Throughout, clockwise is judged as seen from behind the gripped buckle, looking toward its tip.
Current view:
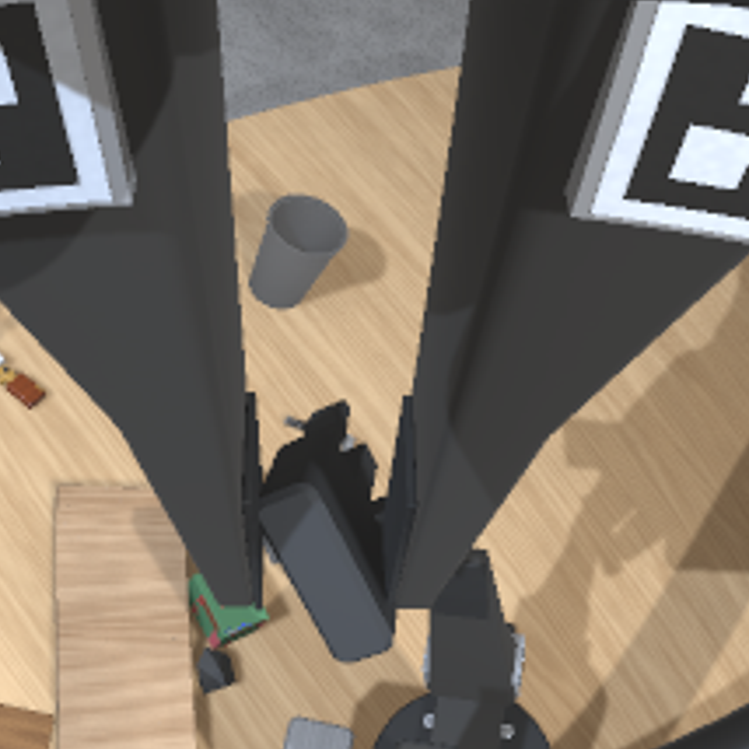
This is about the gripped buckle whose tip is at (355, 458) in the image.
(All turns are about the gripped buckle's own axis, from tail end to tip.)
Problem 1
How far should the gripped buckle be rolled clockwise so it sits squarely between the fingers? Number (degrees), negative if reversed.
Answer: 27
